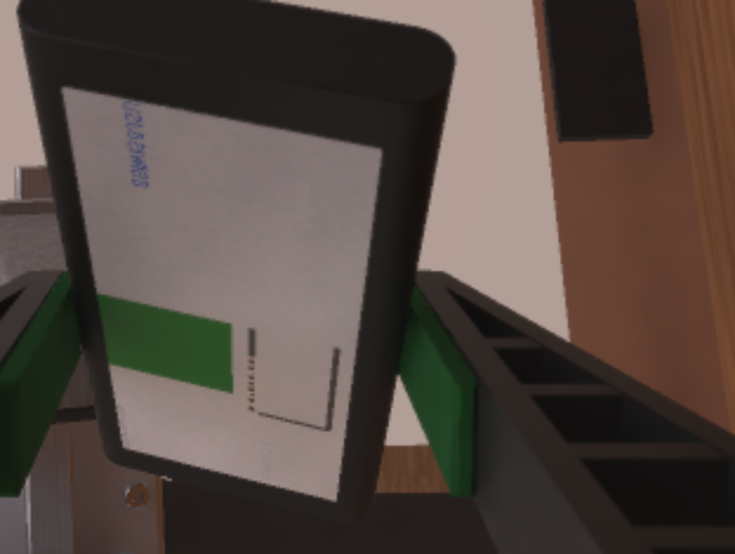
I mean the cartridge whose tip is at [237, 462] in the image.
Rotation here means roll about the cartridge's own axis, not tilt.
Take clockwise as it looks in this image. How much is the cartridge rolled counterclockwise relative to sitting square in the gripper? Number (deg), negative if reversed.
-15
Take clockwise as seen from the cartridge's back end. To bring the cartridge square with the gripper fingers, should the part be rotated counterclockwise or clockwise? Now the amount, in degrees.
15° counterclockwise
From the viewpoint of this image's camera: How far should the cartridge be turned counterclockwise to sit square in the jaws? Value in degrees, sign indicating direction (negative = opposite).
15
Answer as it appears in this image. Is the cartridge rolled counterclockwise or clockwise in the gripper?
clockwise
